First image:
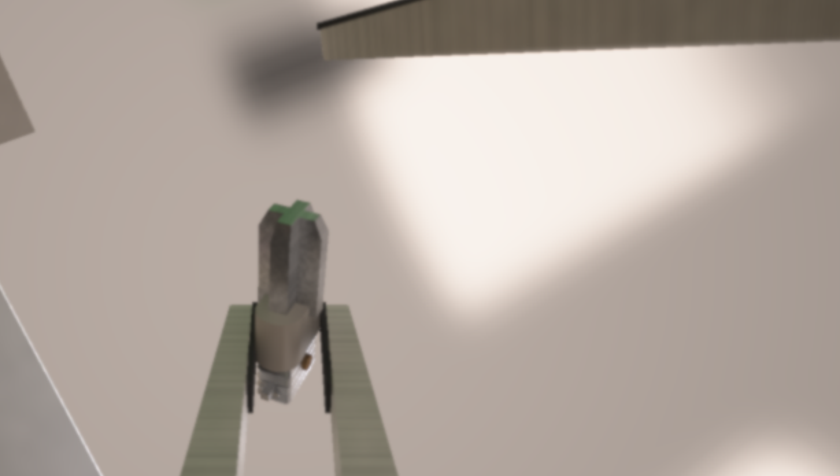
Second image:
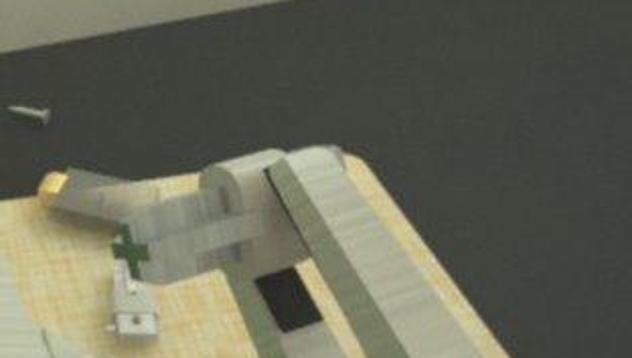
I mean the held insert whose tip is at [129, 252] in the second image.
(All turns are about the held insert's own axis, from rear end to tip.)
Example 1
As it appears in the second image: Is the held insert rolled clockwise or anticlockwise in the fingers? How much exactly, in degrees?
Clockwise, 23°
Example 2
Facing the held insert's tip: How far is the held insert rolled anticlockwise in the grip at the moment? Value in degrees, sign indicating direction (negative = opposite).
-23
